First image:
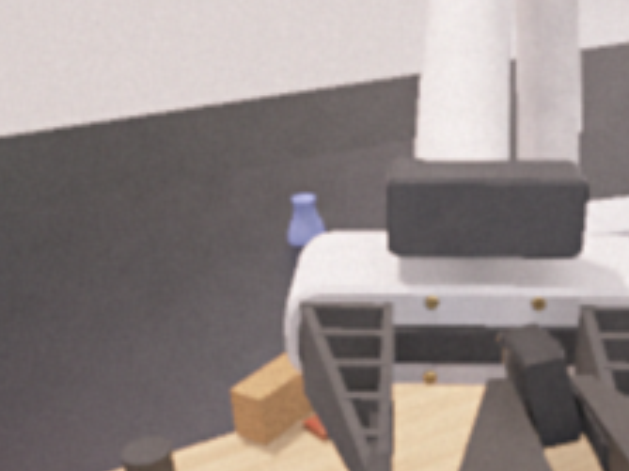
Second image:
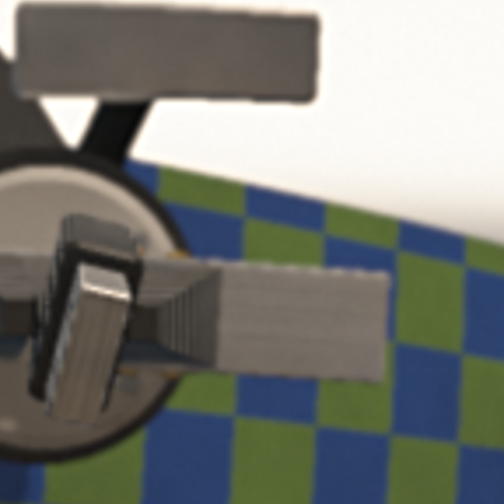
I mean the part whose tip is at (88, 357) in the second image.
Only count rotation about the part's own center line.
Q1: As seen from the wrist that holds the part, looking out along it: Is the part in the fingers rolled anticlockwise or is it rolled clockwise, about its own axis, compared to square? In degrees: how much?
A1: 11° anticlockwise
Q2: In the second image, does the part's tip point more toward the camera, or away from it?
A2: toward
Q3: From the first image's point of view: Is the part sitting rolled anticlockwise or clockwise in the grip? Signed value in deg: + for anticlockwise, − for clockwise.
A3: 11
